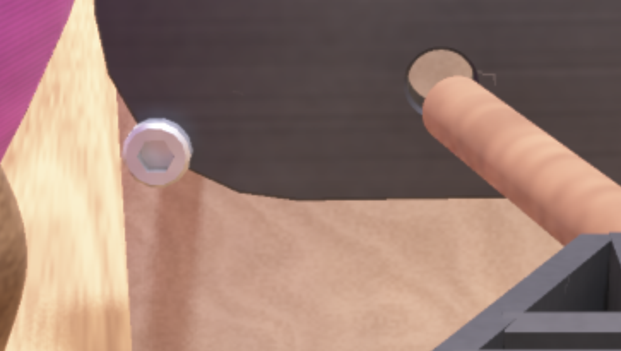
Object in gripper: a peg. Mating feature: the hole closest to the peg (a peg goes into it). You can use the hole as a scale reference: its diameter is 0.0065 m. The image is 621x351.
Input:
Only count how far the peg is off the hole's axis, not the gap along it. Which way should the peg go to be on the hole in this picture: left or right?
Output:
left

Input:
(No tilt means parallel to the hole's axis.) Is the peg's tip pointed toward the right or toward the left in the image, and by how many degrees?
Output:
Toward the left, 20°

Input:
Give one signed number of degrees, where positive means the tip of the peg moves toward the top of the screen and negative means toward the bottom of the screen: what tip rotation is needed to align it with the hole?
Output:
-2
